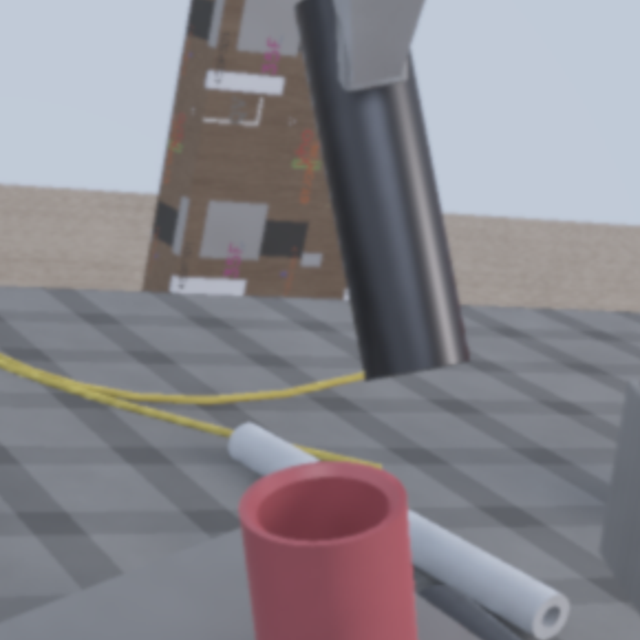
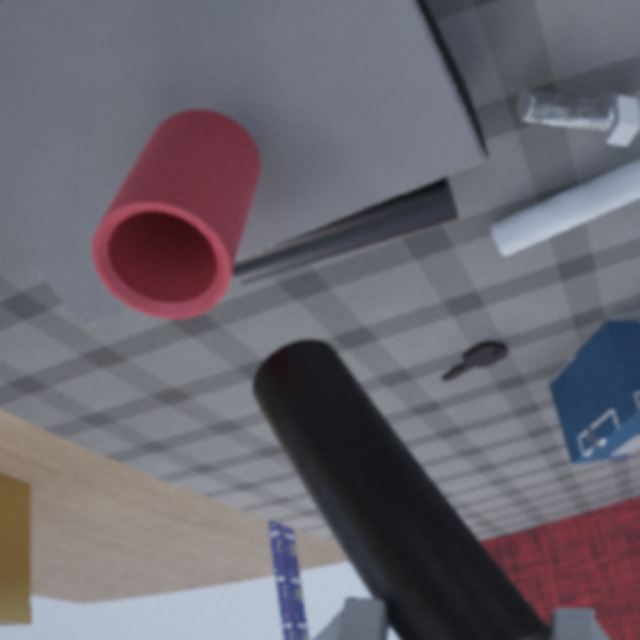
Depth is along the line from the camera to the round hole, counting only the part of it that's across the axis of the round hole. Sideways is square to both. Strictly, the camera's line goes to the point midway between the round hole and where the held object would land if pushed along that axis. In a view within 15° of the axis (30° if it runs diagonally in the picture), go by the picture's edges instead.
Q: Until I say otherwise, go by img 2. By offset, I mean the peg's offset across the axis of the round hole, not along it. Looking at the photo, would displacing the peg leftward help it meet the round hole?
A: Yes
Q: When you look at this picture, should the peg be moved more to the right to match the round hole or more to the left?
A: left
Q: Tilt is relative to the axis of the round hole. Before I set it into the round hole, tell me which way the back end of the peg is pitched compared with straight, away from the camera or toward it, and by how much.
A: Toward the camera by 12.3°
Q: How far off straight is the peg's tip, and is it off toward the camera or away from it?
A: 12.3°, away from the camera
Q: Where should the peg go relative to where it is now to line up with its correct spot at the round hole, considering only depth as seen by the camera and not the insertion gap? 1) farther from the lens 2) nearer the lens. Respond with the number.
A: 2
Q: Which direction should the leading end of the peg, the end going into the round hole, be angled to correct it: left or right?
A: right
